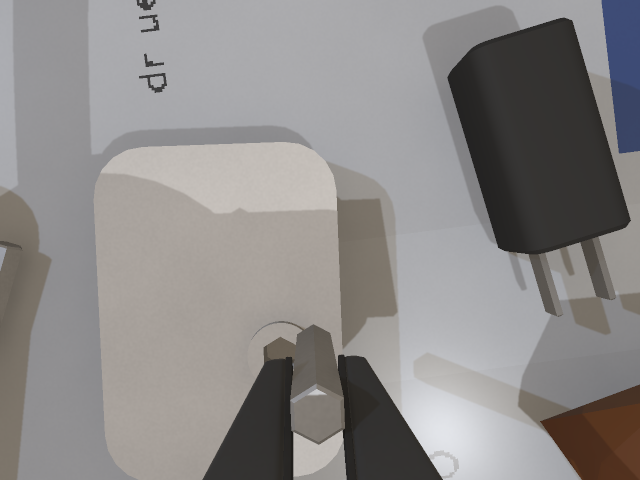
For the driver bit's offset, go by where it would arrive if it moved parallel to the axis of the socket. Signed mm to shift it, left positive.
7.4 mm

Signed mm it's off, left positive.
-7.4 mm

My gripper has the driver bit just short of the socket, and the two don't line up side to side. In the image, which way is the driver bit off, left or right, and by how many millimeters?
Right, 7.4 mm

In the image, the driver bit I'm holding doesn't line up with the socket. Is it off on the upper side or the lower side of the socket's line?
upper
